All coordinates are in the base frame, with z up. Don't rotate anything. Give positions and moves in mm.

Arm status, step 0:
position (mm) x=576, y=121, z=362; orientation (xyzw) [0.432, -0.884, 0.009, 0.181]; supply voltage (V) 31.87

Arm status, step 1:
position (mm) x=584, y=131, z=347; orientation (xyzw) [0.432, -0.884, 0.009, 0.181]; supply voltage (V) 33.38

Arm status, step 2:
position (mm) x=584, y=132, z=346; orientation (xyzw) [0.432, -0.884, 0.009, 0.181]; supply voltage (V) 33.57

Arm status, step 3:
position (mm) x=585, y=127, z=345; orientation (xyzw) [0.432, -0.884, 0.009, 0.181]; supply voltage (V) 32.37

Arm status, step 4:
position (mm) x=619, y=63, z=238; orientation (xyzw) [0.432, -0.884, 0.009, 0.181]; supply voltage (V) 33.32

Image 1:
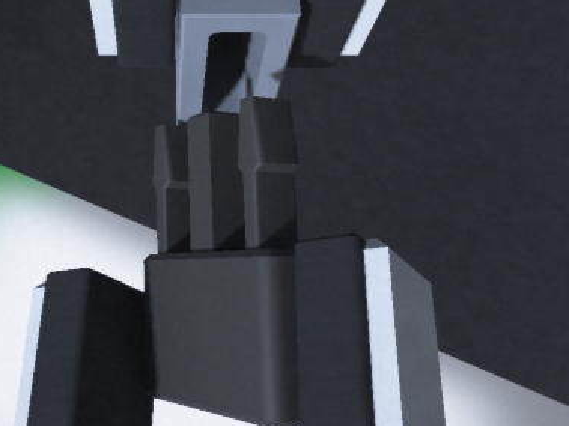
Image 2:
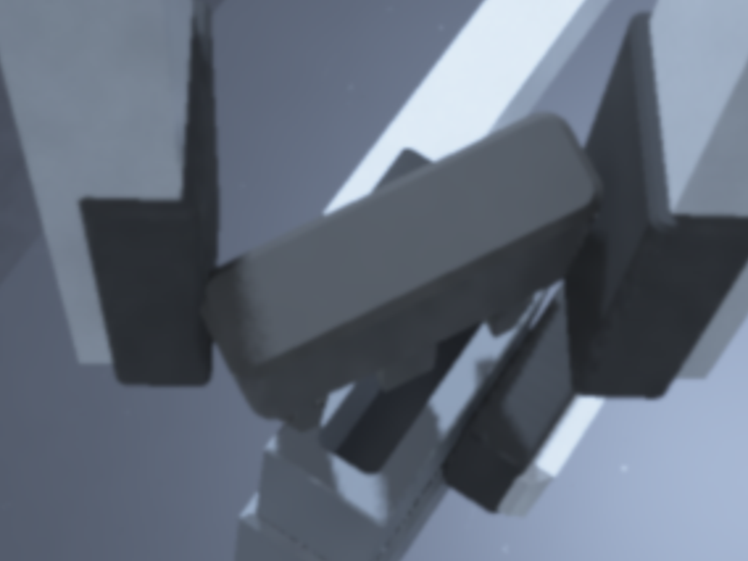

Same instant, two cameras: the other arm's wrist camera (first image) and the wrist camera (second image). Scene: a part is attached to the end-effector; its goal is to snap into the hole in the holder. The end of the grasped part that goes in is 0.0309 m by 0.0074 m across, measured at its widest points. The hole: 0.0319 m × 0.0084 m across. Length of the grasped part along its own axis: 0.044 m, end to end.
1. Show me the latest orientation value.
[0.432, -0.884, 0.009, 0.181]

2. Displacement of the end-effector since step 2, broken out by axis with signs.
x=35, y=-69, z=-108

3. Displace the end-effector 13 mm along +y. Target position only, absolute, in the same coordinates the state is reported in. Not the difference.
x=619, y=76, z=238
